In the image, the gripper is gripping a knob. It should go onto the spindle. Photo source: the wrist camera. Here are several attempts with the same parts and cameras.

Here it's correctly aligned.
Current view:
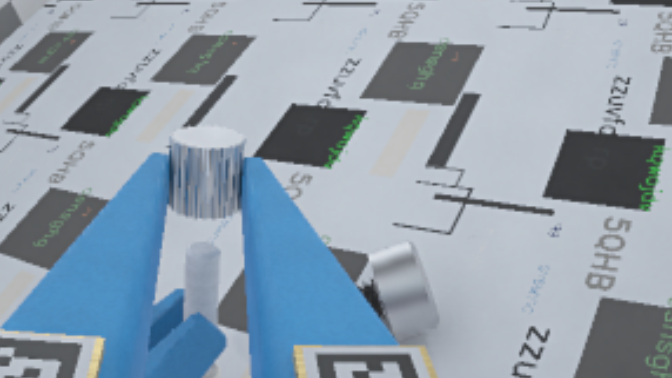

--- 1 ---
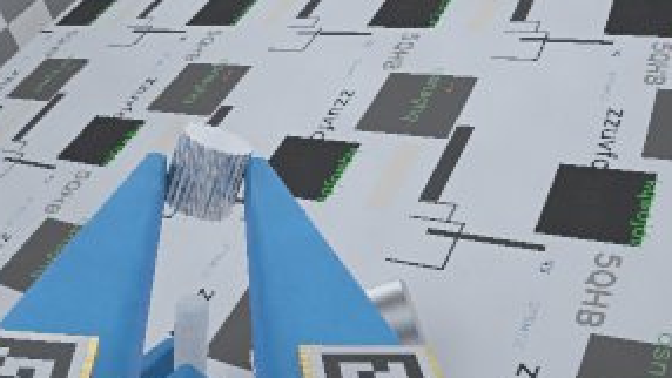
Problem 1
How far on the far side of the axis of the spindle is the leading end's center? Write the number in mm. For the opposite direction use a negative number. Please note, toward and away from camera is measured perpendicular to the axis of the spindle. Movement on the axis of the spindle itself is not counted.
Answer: +1.7
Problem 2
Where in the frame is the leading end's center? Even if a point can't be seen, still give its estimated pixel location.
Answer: (195, 203)

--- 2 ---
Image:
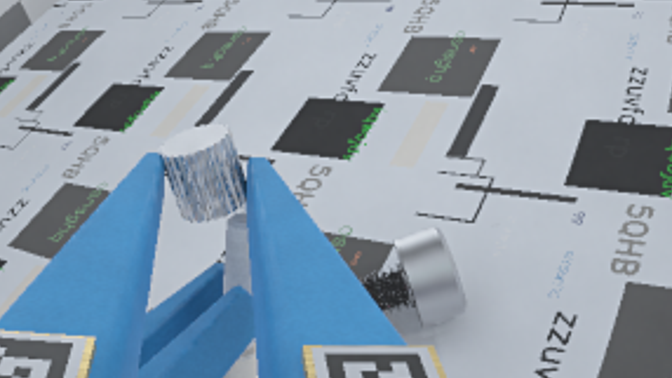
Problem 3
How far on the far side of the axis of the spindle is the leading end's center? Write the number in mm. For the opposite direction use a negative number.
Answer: +0.4
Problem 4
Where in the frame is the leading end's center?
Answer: (215, 203)

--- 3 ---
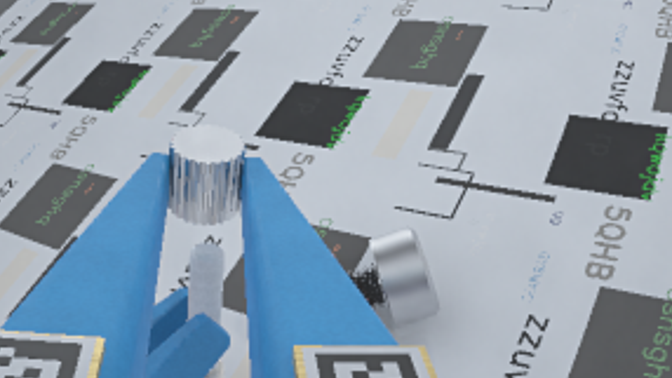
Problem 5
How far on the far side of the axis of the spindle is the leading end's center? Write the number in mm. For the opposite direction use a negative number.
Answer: +0.9
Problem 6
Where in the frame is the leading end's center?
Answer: (203, 204)

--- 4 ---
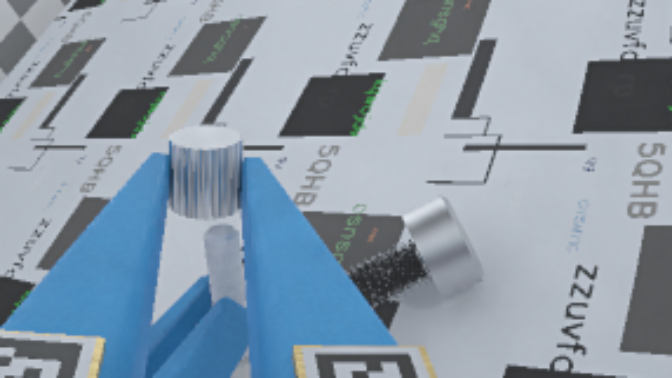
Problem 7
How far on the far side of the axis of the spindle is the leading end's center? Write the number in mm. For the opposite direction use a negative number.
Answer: +2.5
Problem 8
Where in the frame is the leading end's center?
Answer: (205, 204)

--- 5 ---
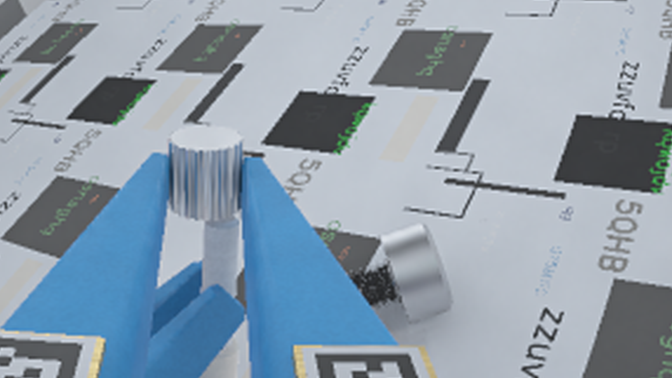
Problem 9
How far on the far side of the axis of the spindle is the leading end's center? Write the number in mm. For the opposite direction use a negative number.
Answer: -0.2
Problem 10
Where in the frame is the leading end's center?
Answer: (205, 204)

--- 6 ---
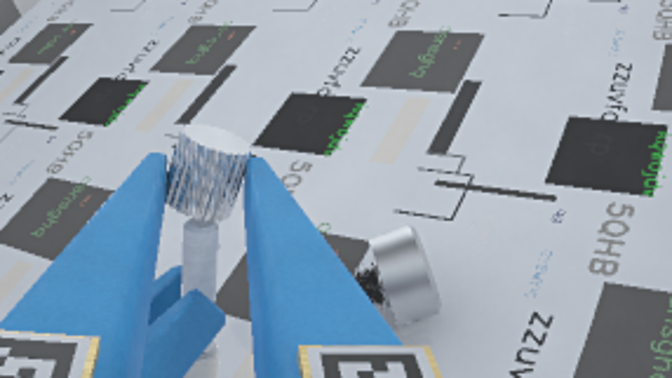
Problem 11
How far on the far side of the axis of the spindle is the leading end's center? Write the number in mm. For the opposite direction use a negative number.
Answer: +1.1
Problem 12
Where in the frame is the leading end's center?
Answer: (196, 203)
